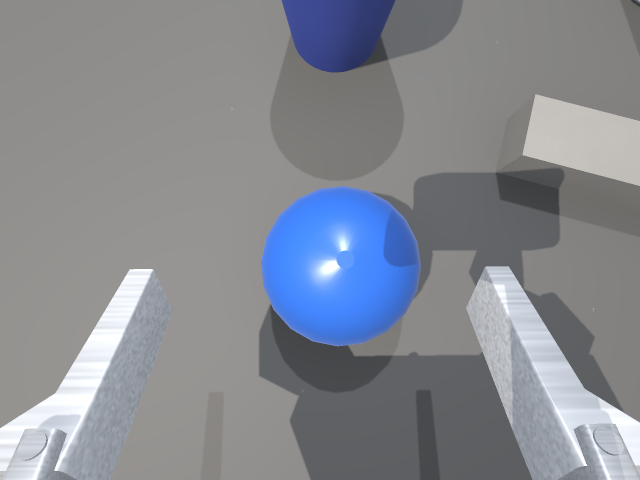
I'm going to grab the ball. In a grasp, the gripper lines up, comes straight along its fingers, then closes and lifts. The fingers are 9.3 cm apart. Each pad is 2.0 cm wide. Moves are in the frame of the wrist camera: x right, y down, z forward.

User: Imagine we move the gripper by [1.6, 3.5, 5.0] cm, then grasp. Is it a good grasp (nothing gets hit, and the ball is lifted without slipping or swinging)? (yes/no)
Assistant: no

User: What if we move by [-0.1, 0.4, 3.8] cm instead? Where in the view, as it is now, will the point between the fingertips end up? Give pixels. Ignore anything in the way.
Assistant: [317, 286]

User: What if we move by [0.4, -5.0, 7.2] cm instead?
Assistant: [327, 170]

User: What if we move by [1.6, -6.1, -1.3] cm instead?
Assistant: [379, 65]

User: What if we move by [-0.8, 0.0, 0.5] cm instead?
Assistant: [293, 287]

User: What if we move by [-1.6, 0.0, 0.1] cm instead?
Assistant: [267, 289]

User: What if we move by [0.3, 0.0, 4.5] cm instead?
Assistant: [326, 275]

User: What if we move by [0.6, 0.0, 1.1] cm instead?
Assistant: [336, 285]
